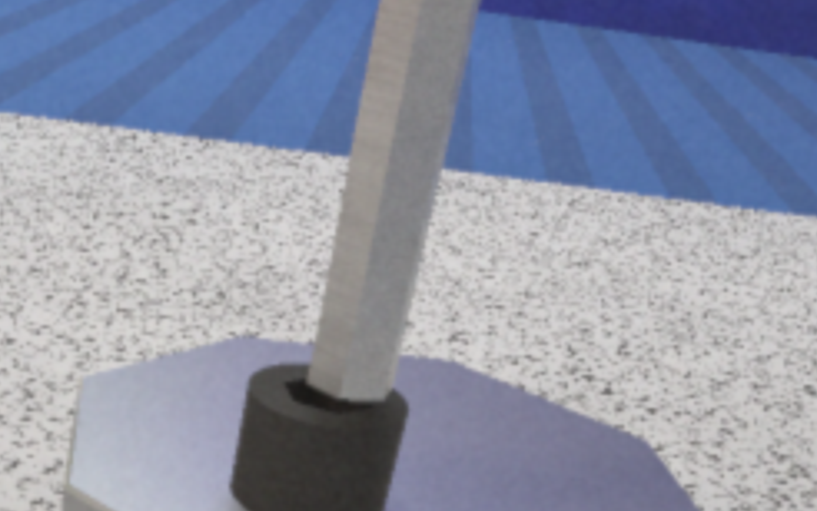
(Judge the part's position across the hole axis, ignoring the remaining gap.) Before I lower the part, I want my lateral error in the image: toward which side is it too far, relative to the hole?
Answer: The right.
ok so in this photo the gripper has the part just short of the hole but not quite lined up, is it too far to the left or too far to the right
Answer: too far to the right
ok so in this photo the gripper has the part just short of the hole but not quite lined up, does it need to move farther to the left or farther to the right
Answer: farther to the left
